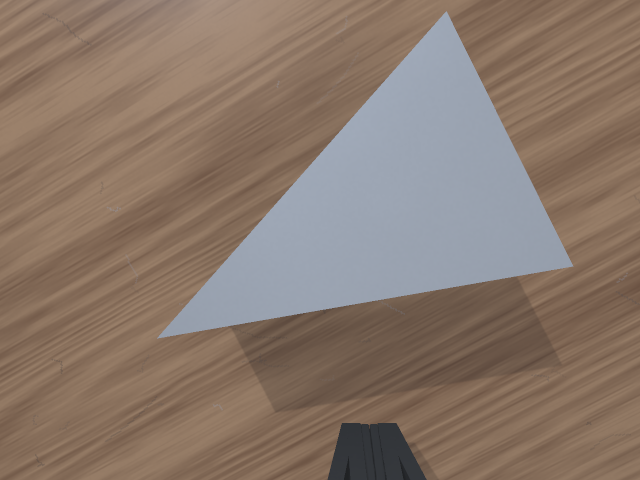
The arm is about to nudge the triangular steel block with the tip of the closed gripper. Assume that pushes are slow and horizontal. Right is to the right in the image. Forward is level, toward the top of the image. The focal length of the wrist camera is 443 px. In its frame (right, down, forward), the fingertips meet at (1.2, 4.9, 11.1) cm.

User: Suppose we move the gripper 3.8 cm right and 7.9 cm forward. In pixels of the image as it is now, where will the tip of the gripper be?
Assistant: (540, 112)

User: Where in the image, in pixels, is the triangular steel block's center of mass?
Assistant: (376, 205)

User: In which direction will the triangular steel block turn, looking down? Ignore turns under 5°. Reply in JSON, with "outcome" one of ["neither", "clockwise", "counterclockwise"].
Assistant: {"outcome": "counterclockwise"}

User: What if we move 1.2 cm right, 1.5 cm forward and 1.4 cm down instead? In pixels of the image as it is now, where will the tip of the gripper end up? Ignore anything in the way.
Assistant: (408, 357)

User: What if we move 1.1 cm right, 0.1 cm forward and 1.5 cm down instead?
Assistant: (403, 404)
